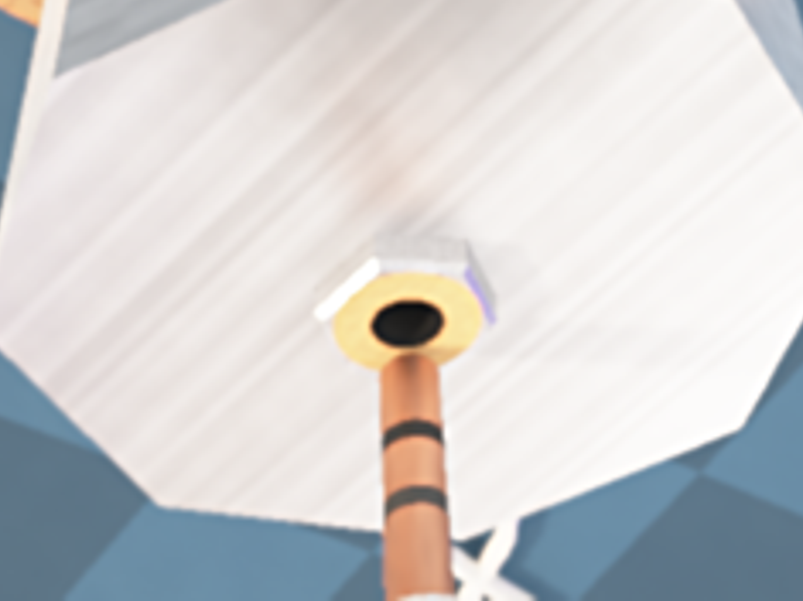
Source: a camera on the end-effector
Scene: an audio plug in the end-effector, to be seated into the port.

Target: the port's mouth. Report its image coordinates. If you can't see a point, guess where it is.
(407, 323)
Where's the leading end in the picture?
(408, 366)
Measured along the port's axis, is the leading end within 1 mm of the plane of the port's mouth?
Yes
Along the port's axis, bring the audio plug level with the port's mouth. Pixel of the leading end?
(408, 363)
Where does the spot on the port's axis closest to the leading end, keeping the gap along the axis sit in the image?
(407, 326)
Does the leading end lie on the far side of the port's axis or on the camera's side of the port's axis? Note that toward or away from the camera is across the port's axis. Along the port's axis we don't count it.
Far side
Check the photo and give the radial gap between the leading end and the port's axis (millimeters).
3
